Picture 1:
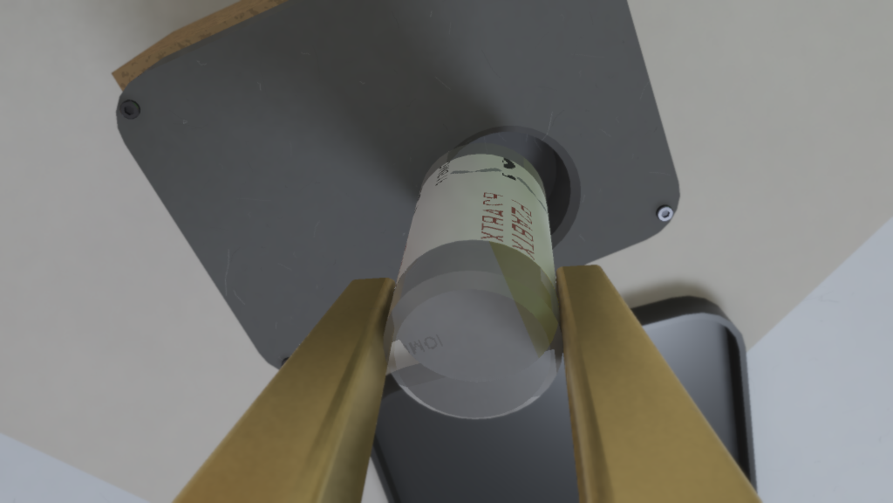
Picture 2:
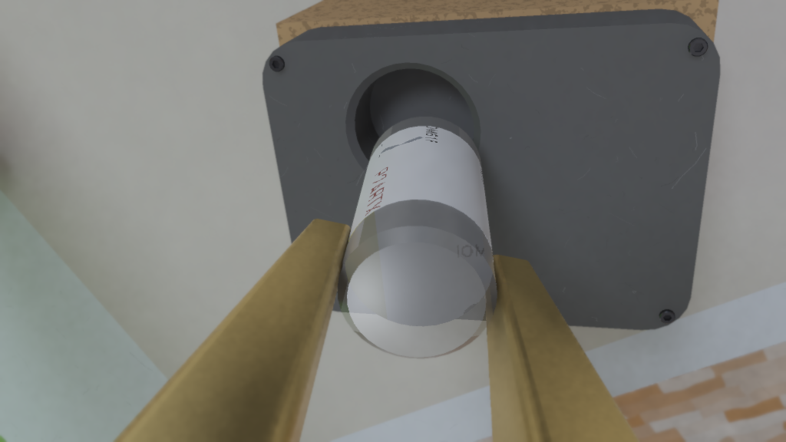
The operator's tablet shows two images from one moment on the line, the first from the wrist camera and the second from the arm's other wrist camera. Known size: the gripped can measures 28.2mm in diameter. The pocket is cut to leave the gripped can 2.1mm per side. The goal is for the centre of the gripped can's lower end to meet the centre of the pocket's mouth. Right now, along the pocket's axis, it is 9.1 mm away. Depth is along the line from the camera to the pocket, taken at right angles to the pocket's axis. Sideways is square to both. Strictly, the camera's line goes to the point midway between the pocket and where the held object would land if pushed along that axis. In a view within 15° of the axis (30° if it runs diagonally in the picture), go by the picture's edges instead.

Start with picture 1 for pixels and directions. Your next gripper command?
Swing the gripped can's tail end 9 degrees right, pivoting on its leading end. Shift the gripped can 5.0 mm right and 6.3 mm farther from the camera. Then guide it straight in.
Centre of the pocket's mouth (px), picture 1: [506, 199]
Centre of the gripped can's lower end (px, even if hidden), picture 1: [482, 199]
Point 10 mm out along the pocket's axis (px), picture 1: [513, 216]
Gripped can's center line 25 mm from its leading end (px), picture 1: [478, 251]
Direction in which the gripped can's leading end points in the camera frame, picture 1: [0.07, -0.47, 0.88]
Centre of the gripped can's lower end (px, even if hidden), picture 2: [425, 166]
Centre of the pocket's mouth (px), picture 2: [411, 131]
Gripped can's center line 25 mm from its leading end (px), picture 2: [422, 211]
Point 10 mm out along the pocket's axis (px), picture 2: [403, 144]
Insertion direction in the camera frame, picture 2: [0.23, -0.45, 0.86]
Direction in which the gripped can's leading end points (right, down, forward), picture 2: [0.07, -0.47, 0.88]
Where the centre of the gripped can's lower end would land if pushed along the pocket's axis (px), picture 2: [431, 153]
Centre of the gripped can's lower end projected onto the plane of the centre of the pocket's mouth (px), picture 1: [477, 185]
